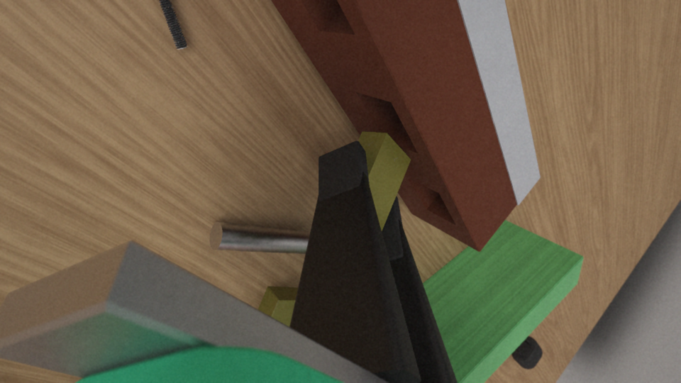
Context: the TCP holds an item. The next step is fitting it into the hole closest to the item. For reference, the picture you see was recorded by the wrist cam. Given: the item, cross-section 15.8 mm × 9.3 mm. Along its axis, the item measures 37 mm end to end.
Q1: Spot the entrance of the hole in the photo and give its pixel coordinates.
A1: (387, 123)
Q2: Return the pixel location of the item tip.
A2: (387, 144)
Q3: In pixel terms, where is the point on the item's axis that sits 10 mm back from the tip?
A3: (375, 173)
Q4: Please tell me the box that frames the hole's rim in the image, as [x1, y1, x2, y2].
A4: [356, 92, 418, 153]
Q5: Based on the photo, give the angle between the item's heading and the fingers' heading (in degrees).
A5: 37 degrees
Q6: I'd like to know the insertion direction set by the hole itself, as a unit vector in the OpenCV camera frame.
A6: [0.66, -0.74, 0.16]
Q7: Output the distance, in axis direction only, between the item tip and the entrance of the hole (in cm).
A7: 0.26 cm
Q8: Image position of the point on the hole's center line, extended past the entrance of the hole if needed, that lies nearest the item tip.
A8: (382, 129)
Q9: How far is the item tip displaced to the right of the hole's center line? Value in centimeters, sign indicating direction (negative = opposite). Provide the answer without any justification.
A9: 0.43
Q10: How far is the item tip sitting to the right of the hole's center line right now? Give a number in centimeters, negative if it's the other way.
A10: 0.43
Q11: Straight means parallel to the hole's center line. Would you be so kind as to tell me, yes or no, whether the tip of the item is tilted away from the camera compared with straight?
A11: Yes
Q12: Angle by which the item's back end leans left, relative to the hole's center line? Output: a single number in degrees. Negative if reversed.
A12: -17
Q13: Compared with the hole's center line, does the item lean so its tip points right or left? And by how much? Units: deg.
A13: Left, 17 degrees
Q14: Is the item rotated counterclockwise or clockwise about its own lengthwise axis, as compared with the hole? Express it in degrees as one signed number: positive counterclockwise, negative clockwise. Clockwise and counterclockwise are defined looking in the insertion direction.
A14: 0
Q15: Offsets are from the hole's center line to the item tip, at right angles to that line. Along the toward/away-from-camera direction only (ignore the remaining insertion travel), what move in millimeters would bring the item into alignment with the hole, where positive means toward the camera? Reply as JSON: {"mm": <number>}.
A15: {"mm": 6.8}
